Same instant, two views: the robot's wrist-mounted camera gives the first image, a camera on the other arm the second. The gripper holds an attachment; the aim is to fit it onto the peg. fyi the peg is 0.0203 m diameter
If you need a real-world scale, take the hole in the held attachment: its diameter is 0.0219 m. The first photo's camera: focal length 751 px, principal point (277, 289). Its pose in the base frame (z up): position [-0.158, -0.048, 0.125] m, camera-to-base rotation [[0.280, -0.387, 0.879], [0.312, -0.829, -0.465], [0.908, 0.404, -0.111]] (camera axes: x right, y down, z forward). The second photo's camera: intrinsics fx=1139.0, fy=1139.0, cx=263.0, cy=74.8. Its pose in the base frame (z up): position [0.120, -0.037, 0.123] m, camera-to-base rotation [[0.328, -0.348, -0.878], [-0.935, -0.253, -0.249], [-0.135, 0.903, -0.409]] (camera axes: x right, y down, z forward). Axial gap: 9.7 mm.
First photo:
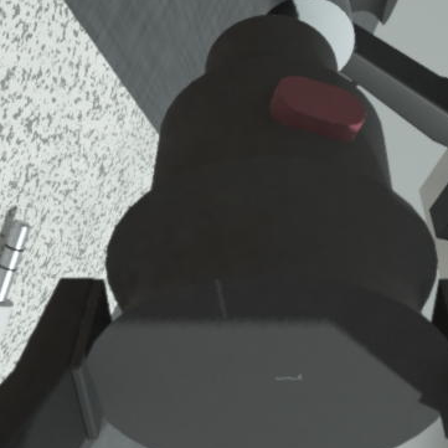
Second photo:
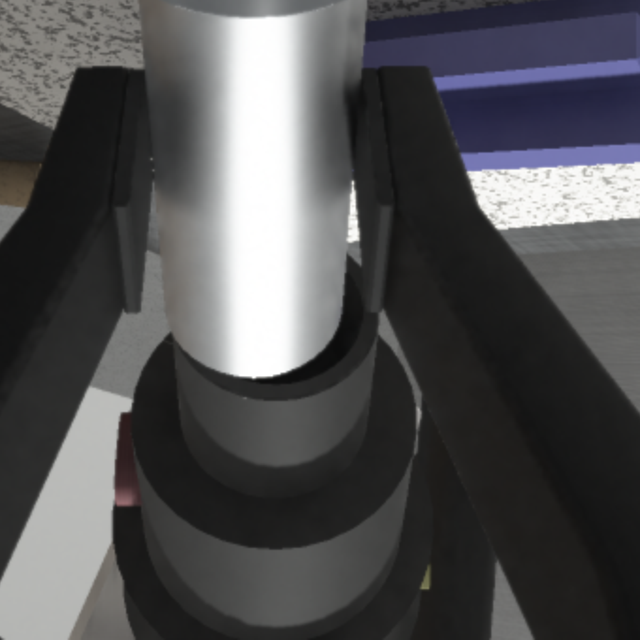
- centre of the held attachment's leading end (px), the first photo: (271, 73)
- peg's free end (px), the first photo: (304, 42)
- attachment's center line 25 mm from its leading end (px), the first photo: (271, 160)
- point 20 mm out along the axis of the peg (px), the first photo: (309, 104)
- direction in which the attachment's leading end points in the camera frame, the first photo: [-0.01, -0.78, 0.63]
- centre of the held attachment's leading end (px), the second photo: (275, 307)
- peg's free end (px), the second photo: (253, 300)
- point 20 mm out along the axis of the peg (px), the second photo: (253, 398)
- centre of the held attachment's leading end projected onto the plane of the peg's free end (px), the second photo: (276, 257)
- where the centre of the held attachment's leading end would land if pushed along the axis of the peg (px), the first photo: (270, 45)
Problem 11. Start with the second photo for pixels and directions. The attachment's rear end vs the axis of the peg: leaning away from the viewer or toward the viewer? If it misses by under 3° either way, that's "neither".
neither
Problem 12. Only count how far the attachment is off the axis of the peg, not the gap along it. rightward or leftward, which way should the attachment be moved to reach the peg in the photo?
leftward
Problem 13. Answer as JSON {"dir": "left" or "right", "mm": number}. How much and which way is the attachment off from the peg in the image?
{"dir": "right", "mm": 2.6}
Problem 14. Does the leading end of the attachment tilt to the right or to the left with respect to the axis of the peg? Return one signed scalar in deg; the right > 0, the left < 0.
0
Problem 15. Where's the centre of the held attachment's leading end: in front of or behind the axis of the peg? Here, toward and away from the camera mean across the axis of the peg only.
behind
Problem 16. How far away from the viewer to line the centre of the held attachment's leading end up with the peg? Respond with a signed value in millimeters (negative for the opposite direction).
-6.4
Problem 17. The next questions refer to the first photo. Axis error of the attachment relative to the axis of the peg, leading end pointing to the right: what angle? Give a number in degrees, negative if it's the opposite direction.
1
